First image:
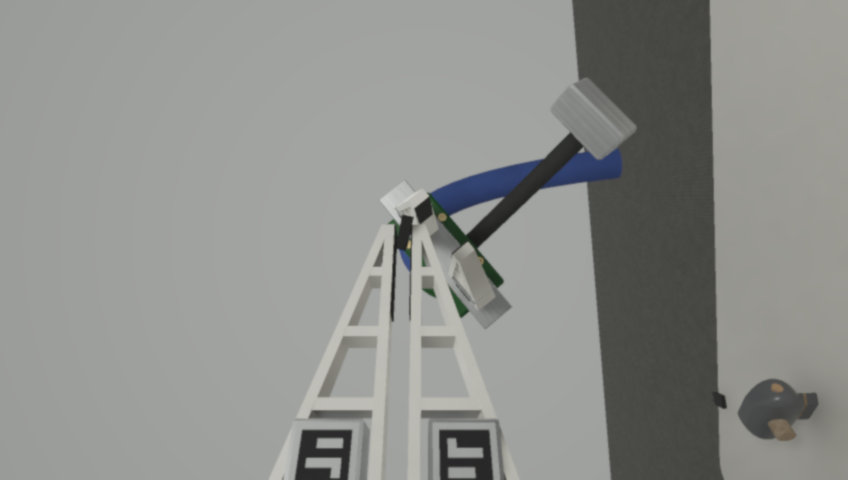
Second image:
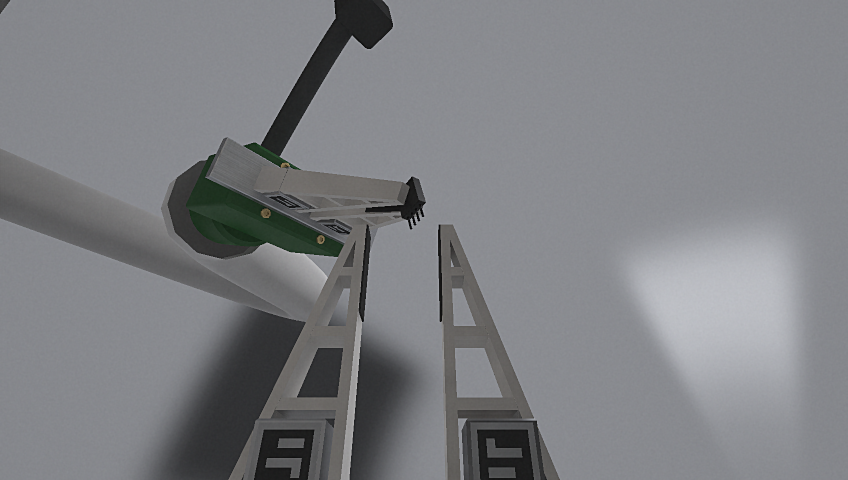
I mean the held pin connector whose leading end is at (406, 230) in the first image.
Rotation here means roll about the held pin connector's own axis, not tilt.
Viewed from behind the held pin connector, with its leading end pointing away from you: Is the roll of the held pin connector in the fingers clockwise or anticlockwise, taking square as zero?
clockwise

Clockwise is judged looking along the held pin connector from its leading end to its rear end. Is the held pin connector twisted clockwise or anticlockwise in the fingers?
anticlockwise
